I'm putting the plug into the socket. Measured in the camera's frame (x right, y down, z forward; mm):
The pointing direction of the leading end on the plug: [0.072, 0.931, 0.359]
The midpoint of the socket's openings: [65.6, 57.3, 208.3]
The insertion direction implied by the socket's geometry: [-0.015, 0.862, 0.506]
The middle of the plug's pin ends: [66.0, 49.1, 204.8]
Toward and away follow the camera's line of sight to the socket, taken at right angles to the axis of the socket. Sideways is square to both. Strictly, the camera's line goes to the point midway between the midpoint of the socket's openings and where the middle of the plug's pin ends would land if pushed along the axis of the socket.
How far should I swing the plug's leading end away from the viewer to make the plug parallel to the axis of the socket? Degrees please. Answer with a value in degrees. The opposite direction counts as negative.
6
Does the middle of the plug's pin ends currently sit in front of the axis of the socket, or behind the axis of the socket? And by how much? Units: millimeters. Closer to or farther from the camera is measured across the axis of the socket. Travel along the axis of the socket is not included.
Behind, 1.2 mm
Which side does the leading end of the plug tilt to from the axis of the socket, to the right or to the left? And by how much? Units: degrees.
Right, 8°
